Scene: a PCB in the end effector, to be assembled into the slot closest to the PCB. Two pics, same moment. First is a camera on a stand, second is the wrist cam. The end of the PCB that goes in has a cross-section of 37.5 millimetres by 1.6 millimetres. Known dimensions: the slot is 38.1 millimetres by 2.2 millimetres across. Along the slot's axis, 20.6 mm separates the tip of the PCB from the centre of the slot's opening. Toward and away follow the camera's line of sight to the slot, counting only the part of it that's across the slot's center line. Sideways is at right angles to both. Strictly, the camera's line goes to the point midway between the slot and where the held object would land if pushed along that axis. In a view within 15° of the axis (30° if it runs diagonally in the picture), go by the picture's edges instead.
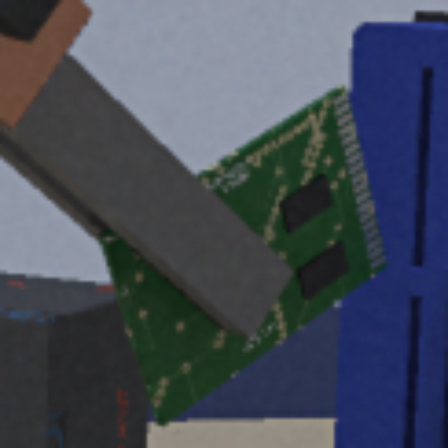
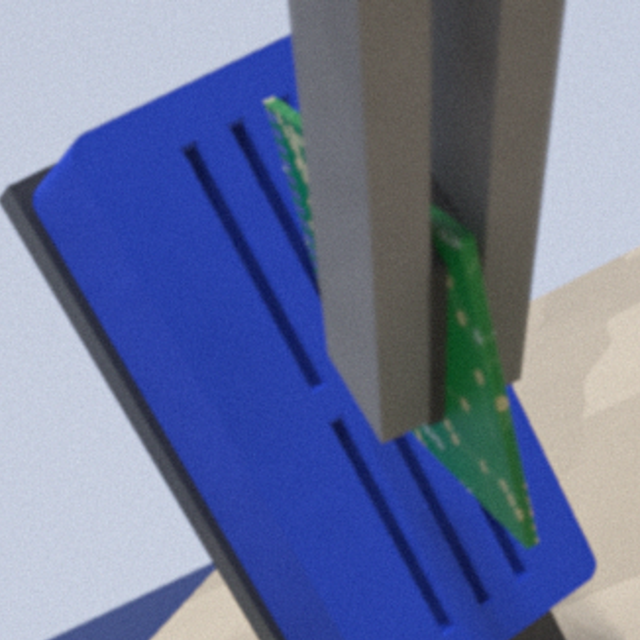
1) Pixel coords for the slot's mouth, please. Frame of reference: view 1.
(421, 169)
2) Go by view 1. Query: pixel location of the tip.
(365, 177)
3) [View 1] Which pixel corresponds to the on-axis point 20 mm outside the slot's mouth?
(366, 176)
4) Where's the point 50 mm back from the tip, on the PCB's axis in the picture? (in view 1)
(160, 314)
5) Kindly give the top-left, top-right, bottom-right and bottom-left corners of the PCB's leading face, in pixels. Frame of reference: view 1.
(340, 84), (347, 86), (388, 265), (382, 263)
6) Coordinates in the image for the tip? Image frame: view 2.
(311, 239)
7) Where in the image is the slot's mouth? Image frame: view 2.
(256, 270)
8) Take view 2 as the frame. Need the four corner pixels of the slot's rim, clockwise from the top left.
(184, 150), (196, 143), (324, 383), (313, 389)
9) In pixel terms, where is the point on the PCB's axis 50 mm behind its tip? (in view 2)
(475, 382)
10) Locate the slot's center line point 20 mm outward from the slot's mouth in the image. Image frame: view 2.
(308, 240)
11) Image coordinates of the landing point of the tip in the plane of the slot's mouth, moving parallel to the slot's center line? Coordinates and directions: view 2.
(257, 270)
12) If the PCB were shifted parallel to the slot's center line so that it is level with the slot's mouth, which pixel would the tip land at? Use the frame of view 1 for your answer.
(421, 169)
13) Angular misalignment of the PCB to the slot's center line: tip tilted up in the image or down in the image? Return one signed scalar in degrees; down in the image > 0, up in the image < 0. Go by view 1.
-21
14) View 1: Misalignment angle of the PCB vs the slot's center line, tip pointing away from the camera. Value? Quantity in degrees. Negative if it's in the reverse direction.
-21
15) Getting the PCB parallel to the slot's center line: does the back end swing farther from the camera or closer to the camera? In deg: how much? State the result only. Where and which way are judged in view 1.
Closer, 21°
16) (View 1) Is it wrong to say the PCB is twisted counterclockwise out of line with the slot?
Yes
